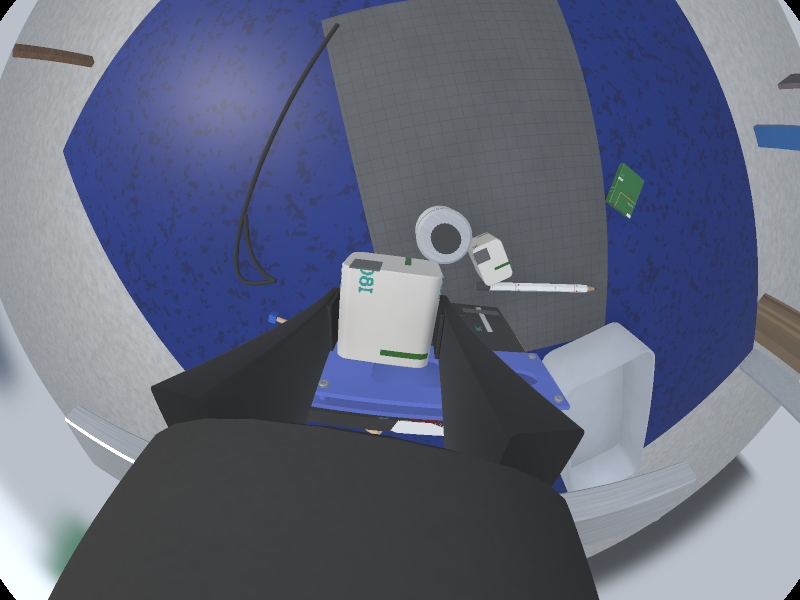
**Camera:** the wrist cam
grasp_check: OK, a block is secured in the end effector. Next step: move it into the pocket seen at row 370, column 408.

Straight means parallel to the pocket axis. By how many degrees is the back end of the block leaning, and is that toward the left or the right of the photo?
1.8°, toward the right.

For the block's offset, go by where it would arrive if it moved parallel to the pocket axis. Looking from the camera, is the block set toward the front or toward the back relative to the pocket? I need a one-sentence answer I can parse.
It is set toward the front.

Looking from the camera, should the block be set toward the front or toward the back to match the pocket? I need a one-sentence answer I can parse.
It should be set toward the back.

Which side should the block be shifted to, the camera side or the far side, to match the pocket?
The far side, 28.0 mm.

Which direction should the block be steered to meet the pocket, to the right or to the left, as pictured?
It should be steered to the right.

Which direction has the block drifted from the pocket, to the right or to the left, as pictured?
It has drifted to the left.
